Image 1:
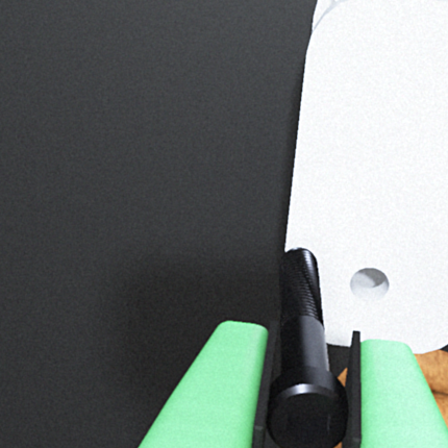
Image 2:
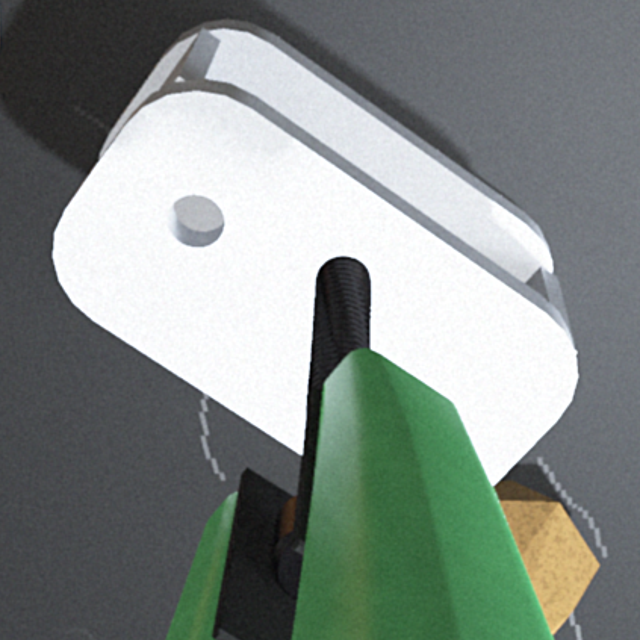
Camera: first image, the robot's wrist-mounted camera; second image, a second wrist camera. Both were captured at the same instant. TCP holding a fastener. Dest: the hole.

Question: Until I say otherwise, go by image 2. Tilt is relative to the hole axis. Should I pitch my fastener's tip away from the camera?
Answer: Yes.

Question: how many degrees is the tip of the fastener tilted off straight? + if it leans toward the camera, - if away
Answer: +5°

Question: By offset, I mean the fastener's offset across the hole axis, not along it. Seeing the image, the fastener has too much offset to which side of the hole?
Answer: The right

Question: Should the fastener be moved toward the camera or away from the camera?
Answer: away from the camera

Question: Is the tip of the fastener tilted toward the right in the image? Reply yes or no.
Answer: no

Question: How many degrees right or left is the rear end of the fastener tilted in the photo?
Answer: 2° right.

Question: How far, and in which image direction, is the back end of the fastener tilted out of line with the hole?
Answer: 2° to the right
